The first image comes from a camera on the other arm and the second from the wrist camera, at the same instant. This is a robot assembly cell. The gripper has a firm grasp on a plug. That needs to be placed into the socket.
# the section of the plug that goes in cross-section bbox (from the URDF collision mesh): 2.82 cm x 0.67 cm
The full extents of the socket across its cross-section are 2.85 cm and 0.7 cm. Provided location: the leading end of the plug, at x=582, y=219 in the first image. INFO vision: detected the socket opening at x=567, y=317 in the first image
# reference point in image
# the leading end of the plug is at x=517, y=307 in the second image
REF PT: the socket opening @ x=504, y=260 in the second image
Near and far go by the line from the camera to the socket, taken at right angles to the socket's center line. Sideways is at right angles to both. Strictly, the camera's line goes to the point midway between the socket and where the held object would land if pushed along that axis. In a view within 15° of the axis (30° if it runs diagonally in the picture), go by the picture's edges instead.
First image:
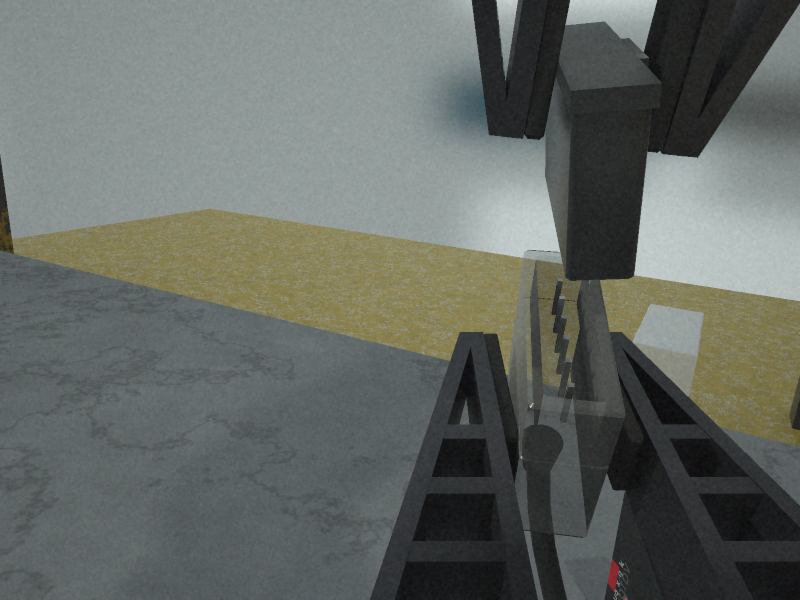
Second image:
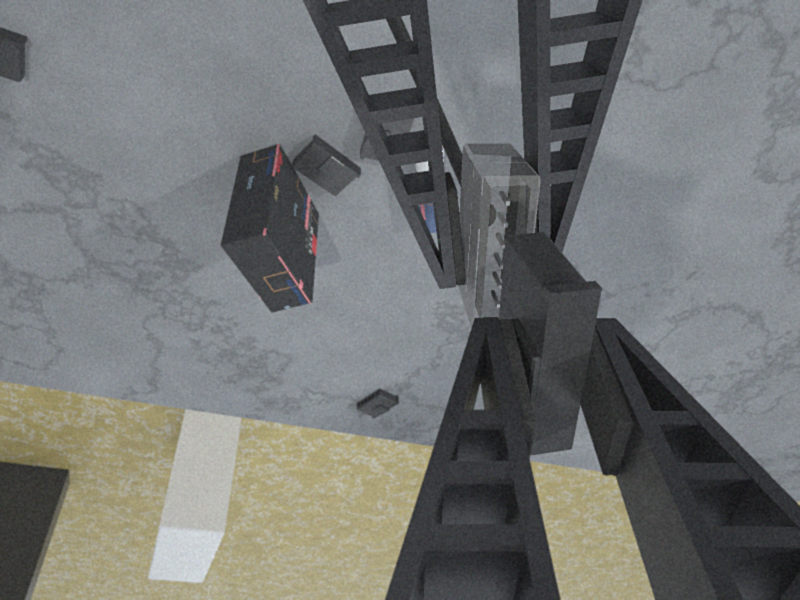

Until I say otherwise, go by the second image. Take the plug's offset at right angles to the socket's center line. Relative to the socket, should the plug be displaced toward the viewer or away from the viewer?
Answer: Toward the viewer

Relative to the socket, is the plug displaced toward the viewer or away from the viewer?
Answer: Away from the viewer

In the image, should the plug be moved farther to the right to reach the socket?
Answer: Yes

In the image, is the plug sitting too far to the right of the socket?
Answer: No

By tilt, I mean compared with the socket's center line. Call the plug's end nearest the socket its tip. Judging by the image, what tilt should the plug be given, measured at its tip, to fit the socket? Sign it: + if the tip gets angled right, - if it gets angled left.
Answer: 4°

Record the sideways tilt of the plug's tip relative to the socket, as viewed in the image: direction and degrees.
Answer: Left, 4°

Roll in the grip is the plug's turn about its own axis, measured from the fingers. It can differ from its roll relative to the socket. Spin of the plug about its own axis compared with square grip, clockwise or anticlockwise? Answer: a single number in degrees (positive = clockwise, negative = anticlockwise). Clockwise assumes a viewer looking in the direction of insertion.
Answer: -1

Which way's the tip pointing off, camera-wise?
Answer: Toward the camera.

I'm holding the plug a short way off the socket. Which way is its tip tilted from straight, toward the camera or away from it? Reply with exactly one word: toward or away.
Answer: toward

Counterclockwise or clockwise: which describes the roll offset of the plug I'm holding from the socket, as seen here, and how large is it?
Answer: Counterclockwise, 2°.

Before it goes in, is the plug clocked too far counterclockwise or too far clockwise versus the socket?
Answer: counterclockwise

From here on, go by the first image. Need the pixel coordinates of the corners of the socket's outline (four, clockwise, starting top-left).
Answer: x=535, y=254, x=584, y=258, x=609, y=402, x=543, y=396

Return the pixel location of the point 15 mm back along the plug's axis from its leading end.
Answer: x=588, y=91

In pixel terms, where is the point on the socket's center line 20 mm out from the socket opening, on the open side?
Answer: x=596, y=173

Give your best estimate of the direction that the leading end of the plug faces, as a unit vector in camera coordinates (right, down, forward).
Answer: [0.11, 0.84, 0.54]

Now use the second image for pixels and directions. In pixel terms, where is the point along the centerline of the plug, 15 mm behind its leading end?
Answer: x=551, y=361

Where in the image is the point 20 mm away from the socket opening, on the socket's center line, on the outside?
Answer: x=530, y=312

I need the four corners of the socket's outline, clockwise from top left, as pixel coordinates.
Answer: x=491, y=186, x=531, y=185, x=516, y=326, x=480, y=326

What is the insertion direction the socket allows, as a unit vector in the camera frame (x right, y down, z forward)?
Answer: [-0.05, -0.47, 0.88]

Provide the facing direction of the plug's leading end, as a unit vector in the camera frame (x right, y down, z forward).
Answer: [-0.17, -0.52, 0.84]

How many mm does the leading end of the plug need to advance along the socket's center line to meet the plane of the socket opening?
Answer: 12.5 mm

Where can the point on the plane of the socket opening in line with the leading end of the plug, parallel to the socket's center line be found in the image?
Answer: x=502, y=275

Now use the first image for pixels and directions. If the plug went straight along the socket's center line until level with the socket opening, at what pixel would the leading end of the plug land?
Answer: x=565, y=302

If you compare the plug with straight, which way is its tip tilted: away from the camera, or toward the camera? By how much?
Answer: Toward the camera, 3 degrees

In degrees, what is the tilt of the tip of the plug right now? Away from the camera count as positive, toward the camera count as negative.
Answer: -3°
